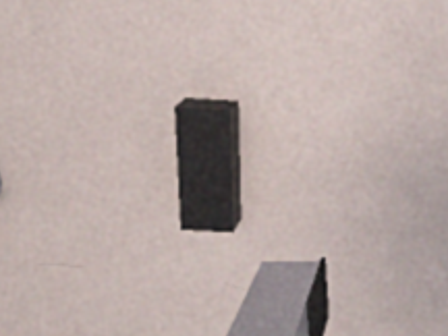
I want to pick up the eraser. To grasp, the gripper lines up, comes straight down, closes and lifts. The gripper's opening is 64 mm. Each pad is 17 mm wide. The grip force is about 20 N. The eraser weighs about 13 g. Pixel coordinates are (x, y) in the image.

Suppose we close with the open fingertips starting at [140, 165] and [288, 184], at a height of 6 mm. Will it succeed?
Yes.
